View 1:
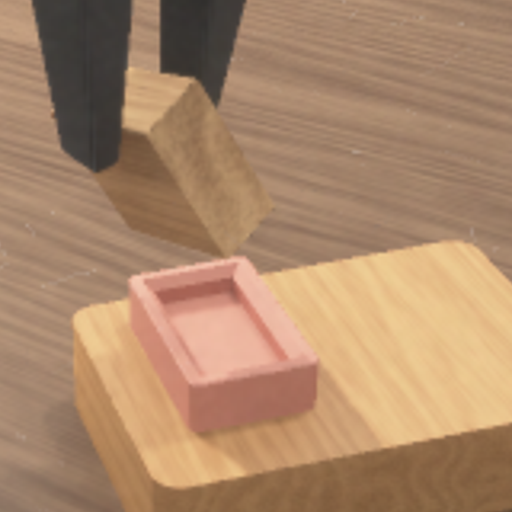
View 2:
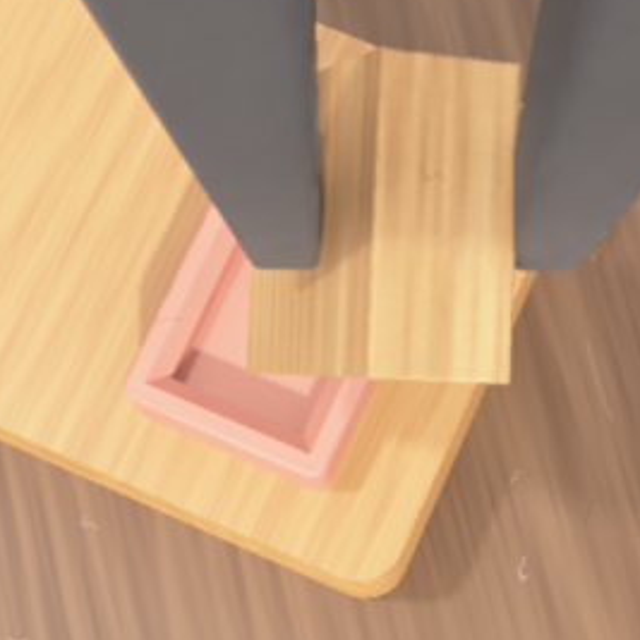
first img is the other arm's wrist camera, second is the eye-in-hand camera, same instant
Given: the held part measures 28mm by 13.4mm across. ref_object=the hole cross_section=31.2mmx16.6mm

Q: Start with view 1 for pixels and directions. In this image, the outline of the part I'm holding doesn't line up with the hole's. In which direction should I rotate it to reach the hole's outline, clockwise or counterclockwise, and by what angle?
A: Clockwise, 24.1°.
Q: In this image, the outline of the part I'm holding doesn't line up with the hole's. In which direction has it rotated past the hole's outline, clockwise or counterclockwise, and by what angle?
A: Counterclockwise, 24.1°.
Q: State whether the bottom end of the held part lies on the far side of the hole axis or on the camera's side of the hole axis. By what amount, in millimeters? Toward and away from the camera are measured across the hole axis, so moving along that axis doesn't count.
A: camera's side, 1.5 mm
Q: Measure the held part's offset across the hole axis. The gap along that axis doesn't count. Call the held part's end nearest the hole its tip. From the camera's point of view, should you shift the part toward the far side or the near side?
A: The far side
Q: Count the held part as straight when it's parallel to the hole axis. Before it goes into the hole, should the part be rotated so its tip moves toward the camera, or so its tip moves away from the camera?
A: It should be rotated so its tip moves toward the camera.
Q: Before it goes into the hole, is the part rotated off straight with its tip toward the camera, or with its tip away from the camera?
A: It's rotated with its tip away from the camera.
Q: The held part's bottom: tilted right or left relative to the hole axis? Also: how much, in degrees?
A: right, 27.3°
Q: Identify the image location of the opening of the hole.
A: (220, 316)
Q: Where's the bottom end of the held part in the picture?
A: (200, 219)
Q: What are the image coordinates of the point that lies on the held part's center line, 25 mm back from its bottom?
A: (136, 121)
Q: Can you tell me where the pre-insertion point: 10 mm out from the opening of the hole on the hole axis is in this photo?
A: (221, 272)
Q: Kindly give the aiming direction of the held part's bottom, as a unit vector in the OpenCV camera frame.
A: [0.54, 0.62, 0.57]
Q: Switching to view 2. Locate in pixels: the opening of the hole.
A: (291, 280)
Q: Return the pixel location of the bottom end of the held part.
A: (313, 238)
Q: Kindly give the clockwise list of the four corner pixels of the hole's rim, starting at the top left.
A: (282, 136), (412, 189), (301, 431), (167, 374)
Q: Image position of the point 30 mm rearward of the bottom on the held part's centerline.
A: (443, 218)
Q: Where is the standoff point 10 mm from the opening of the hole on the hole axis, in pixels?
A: (284, 256)
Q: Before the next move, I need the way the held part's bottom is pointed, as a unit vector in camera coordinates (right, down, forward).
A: [-0.41, -0.01, 0.91]
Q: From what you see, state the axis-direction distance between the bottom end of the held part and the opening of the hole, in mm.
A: 22.4 mm
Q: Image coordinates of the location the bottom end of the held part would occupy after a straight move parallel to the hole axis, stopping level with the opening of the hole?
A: (326, 296)
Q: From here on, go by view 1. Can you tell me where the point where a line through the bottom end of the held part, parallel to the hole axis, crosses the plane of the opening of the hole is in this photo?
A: (198, 320)
